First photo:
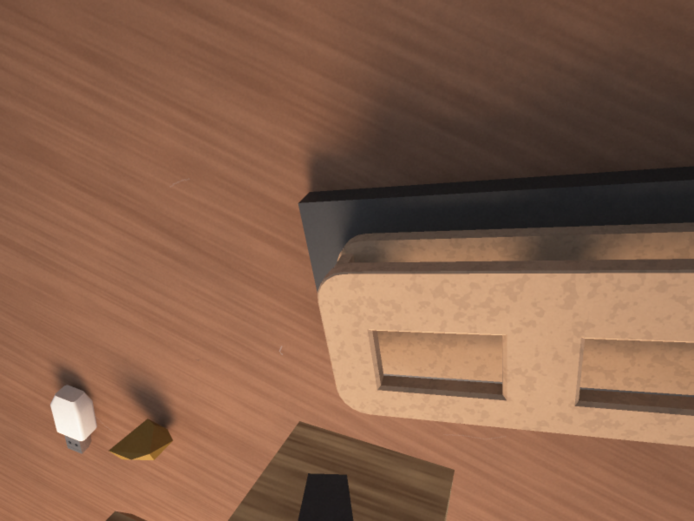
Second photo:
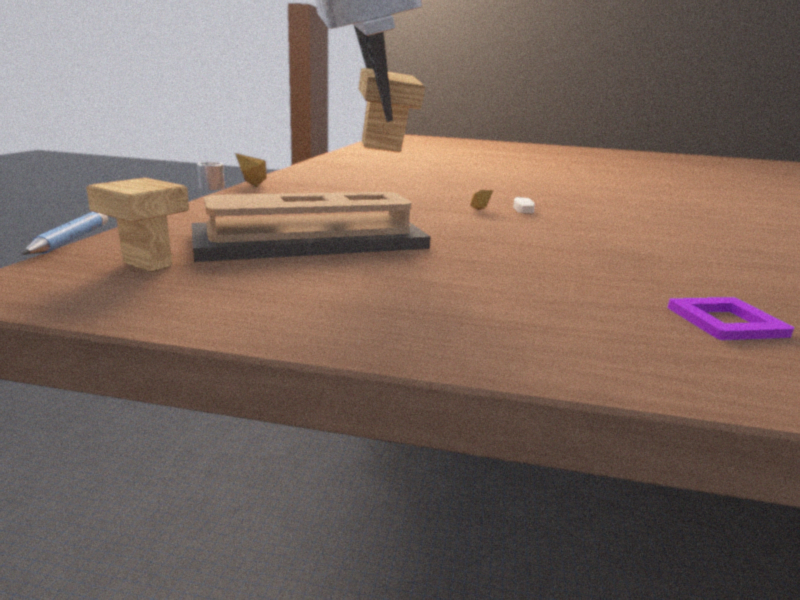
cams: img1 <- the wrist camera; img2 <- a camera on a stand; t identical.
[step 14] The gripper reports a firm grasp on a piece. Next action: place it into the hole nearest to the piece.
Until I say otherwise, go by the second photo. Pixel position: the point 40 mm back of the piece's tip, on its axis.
(390, 84)
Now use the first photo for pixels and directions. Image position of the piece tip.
(372, 471)
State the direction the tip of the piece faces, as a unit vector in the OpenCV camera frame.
[0.36, -0.32, 0.88]
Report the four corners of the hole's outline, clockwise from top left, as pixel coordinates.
(371, 332), (502, 337), (502, 397), (380, 387)
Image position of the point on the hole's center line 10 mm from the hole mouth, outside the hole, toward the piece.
(431, 396)
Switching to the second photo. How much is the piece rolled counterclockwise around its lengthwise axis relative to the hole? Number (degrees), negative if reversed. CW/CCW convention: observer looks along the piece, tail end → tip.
-9
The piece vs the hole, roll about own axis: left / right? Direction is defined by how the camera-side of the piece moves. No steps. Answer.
left
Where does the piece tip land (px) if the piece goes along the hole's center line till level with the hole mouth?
(379, 198)
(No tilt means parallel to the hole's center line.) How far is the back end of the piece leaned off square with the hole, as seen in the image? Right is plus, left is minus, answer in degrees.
7°
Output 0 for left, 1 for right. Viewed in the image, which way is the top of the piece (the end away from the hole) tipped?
1
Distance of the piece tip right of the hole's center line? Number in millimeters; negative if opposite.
8.0
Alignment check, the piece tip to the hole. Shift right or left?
left
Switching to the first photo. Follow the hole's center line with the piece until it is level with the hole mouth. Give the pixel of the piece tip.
(404, 344)
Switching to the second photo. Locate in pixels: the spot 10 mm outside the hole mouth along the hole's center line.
(367, 182)
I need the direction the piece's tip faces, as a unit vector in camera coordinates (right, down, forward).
[-0.17, 0.86, 0.48]
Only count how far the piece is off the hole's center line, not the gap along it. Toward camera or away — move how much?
2.9 mm away from the camera.
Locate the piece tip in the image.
(380, 148)
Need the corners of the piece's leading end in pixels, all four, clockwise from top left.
(362, 143), (396, 148), (399, 152), (364, 148)
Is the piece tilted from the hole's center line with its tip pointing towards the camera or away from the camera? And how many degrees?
away, 8°
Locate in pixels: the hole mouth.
(367, 197)
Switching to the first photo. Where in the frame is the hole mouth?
(436, 364)
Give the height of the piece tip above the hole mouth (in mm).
33.3 mm
